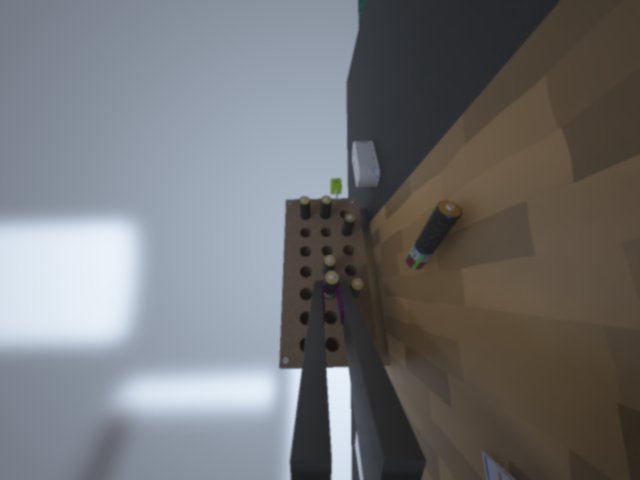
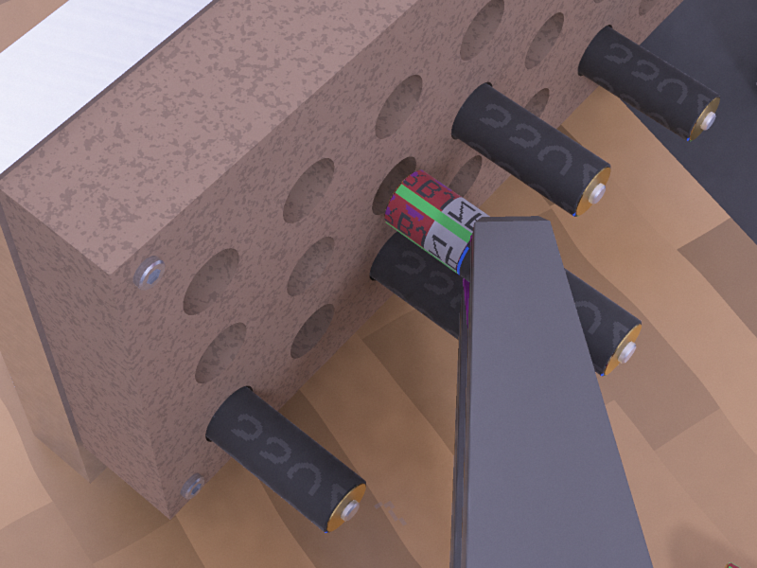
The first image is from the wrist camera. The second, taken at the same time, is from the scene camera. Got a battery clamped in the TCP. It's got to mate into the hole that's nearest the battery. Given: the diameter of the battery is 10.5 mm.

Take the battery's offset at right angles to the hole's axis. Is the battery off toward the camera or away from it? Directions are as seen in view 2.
toward
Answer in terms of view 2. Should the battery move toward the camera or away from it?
away
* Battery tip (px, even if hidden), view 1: (328, 293)
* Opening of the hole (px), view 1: (329, 293)
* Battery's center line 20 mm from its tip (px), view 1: (329, 287)
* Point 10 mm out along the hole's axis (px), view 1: (330, 290)
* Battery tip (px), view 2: (403, 195)
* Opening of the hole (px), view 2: (394, 185)
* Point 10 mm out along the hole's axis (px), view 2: (441, 218)
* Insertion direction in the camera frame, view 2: [-0.77, -0.56, 0.32]
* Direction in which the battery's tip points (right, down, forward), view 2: [-0.77, -0.56, 0.32]
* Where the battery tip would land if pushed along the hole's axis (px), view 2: (390, 186)
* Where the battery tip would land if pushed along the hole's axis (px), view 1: (328, 294)
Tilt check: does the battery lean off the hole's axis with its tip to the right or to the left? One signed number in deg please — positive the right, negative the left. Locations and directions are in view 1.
0
